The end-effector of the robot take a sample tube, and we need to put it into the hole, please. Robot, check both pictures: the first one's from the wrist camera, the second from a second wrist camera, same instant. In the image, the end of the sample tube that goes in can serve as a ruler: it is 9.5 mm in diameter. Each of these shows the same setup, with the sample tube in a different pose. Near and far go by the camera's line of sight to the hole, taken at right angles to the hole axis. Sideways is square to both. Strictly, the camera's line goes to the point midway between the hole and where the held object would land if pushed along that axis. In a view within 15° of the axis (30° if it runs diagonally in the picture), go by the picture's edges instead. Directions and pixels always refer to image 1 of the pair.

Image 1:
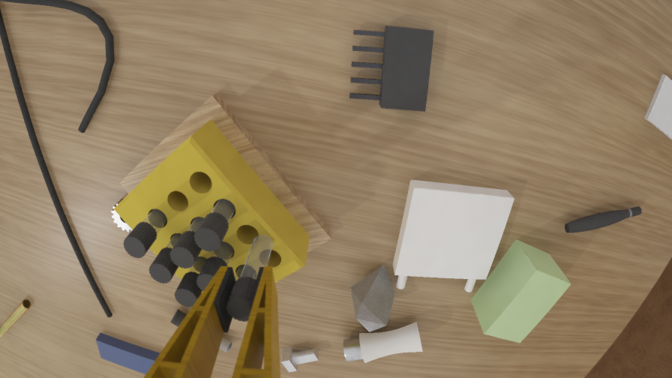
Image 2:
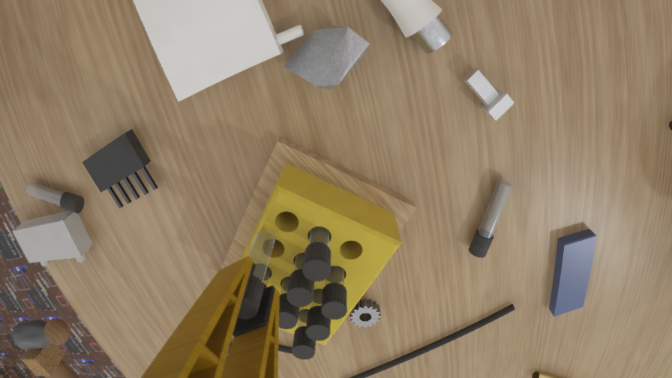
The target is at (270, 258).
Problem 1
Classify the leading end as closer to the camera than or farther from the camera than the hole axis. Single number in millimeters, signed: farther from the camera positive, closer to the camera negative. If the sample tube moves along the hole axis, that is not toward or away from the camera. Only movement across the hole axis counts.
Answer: -11.3
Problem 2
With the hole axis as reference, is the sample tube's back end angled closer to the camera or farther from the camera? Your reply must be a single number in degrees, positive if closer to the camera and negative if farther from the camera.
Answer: 0.8
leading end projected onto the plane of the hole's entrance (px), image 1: (264, 237)
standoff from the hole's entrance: 3.9 mm

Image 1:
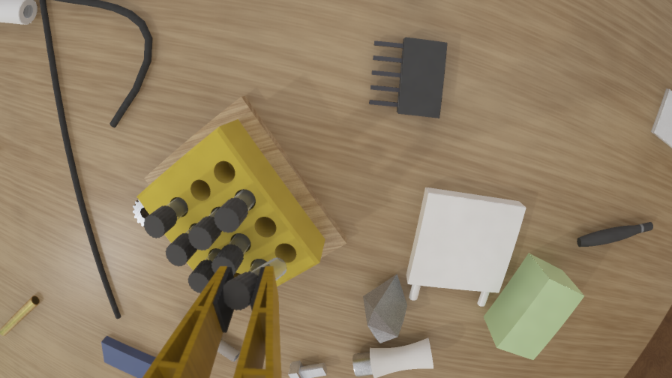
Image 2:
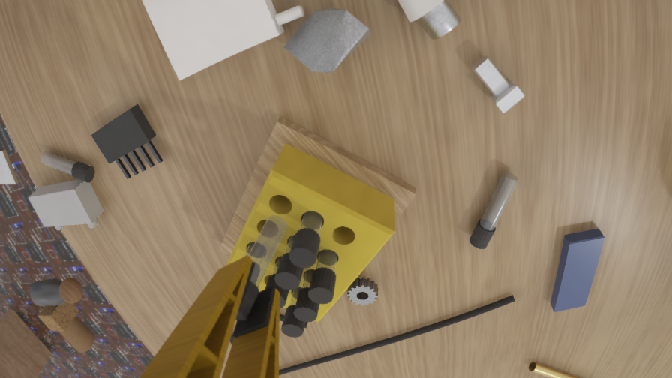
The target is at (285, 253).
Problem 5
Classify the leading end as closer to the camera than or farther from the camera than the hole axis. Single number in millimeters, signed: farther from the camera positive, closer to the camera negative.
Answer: 1.6
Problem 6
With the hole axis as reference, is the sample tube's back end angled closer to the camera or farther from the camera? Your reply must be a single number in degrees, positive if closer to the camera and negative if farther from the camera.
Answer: 11.7
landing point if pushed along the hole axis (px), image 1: (283, 255)
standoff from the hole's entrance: 12.5 mm

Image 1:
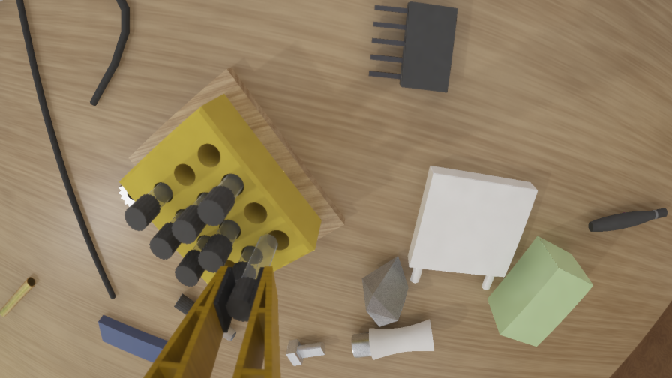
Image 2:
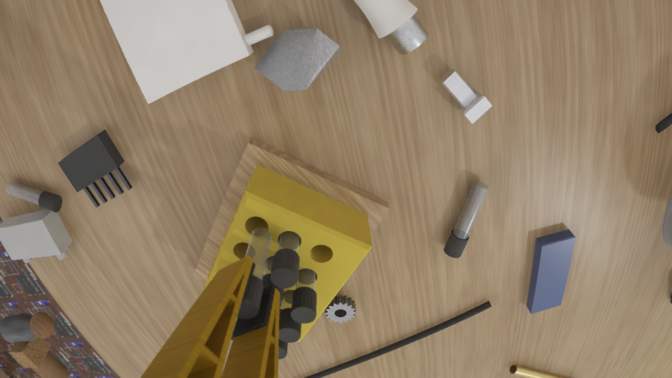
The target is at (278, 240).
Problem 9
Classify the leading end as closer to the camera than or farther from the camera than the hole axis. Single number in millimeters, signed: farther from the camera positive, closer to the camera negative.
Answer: 2.1
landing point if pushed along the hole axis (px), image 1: (269, 240)
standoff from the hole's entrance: 1.3 mm
